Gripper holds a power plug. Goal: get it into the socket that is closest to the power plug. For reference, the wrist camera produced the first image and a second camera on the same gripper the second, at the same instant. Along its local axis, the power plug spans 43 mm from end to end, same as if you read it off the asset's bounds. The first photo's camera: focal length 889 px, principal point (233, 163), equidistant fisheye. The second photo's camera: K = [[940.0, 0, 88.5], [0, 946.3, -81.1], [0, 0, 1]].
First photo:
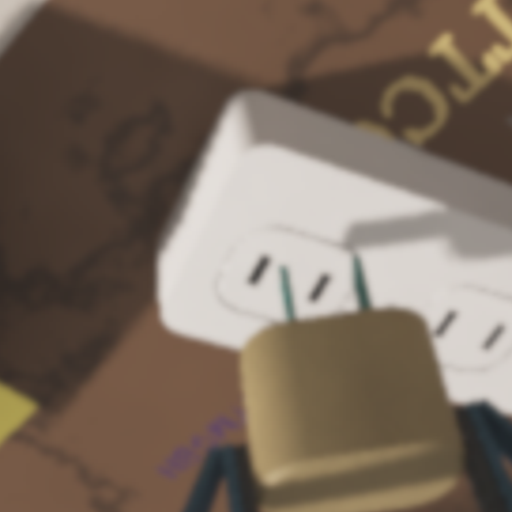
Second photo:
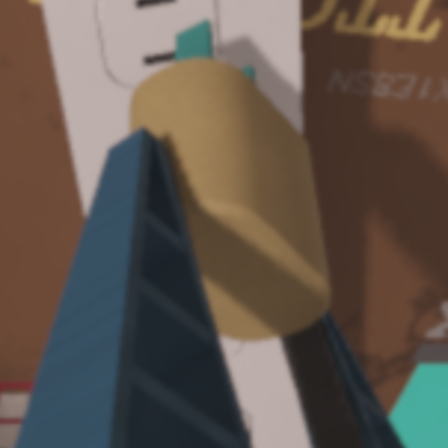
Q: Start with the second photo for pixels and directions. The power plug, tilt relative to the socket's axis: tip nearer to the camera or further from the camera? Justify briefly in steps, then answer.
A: If it were straight, the power plug would be seen about 41° from end-on
It's seen about 44° from end-on
Its back end leans 44 - 41 = 3° further from the camera, so its tip points nearer to the camera
=> nearer
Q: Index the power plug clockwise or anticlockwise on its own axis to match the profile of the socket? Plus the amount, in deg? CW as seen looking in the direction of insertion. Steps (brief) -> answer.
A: Across its tip, its midline runs from (199, 58) to (231, 42)
Matched to the socket, that would run from (196, 51) to (234, 49)
So it's rolled about 31° anticlockwise
=> clockwise, 31 deg
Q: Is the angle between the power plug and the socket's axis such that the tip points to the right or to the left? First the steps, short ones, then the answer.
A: Tip at (215, 50)
30 mm back along its center line: (224, 199)
If it were straight, that would be at (260, 186)
The difference has a component of 38.3 px to the left
At about 7.14 px/mm, that's 38.3 / 7.14 = 5.4 mm
Its back end leans asin(5.4 / 30) = 10° that way, so its tip points to the right
=> right
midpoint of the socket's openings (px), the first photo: (289, 279)
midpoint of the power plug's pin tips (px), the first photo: (319, 270)
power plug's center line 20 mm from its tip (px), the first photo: (338, 364)
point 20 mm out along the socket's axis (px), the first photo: (307, 353)
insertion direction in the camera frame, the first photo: [-0.10, -0.52, 0.85]
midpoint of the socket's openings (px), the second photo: (159, 29)
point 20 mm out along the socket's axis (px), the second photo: (180, 109)
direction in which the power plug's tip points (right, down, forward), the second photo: [0.06, -0.59, 0.81]
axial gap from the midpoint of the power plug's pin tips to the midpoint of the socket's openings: 7.2 mm
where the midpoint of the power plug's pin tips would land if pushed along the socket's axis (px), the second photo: (206, 24)
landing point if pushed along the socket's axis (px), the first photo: (312, 246)
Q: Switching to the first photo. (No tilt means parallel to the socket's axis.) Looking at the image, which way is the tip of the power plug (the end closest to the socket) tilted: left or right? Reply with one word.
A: right
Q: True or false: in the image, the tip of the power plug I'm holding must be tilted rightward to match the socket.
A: False
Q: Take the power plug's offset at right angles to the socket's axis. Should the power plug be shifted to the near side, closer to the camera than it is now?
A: No
